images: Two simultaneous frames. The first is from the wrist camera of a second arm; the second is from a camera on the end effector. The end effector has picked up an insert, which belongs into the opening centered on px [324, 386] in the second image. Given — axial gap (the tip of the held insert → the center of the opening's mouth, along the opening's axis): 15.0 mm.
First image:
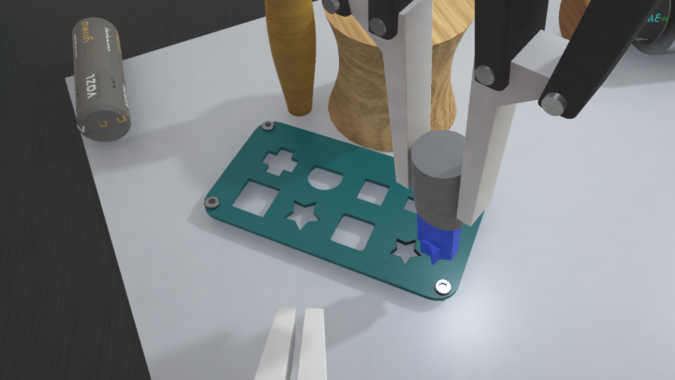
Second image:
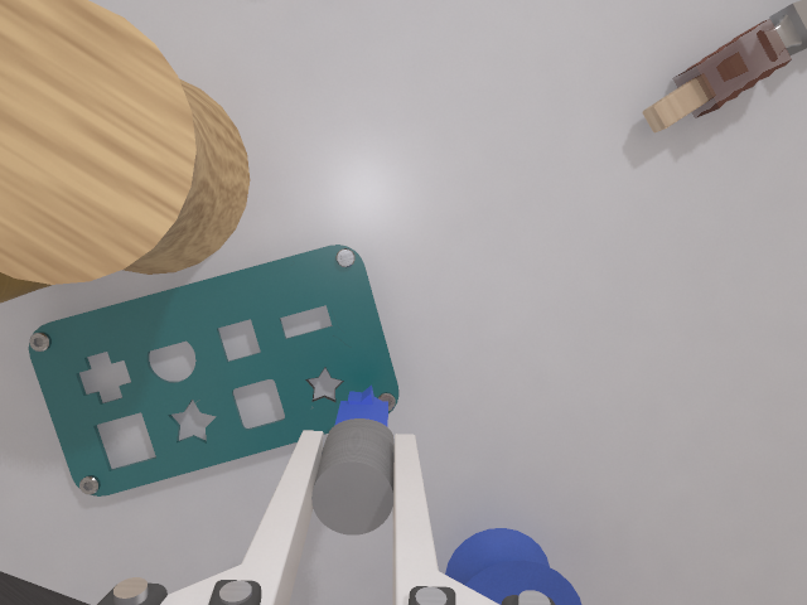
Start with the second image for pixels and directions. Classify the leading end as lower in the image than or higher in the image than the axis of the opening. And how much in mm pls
2 mm lower
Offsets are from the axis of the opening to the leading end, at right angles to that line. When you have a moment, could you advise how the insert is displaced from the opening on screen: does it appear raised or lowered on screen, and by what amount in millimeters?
Lowered, 2 mm
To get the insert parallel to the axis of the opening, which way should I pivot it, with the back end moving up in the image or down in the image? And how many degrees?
6 degrees up
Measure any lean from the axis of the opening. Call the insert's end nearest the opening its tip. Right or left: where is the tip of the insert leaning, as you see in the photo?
right
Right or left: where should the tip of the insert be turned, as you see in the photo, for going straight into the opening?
left
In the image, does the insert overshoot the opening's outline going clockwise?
Yes.
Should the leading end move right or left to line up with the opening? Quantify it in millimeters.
14 mm left
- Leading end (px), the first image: [437, 251]
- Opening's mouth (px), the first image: [405, 250]
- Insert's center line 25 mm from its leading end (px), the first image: [439, 216]
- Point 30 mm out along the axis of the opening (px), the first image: [411, 206]
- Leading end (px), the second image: [365, 401]
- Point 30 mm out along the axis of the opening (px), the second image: [316, 410]
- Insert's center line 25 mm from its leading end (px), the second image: [361, 434]
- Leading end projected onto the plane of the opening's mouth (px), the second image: [365, 390]
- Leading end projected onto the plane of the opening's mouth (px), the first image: [432, 271]
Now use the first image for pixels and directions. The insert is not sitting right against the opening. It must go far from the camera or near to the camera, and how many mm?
Far from the camera, by 8 mm.
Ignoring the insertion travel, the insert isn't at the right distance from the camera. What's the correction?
Move it farther from the camera.
